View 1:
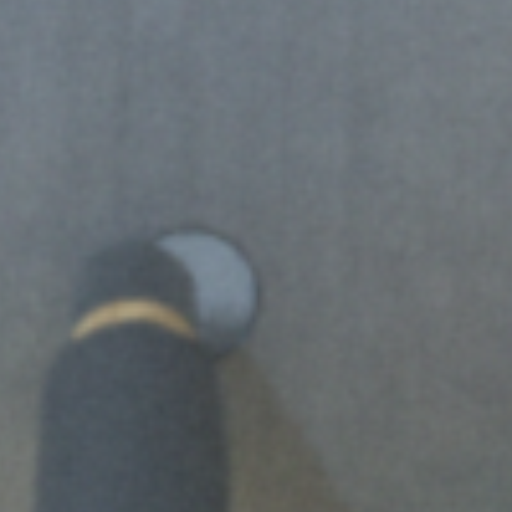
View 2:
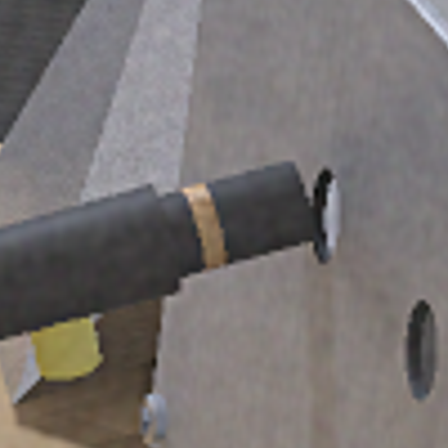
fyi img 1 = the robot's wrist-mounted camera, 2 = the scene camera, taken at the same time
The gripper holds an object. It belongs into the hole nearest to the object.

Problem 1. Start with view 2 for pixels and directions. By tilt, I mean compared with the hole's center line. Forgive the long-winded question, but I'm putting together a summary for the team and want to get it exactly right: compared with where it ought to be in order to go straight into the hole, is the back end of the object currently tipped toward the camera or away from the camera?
Away
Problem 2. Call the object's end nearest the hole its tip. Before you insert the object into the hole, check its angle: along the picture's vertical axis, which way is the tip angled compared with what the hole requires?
Up
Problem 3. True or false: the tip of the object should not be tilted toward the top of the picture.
True
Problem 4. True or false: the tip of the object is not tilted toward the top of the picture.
False
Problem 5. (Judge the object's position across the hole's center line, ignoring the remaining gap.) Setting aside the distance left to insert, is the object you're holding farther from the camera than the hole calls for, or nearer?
Farther
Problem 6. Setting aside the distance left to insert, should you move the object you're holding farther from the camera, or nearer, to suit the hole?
Nearer
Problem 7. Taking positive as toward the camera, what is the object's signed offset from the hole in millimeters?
-4.0 mm
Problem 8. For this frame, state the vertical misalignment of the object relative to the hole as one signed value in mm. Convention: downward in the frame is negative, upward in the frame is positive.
+1.7 mm
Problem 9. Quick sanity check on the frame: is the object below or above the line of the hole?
Above
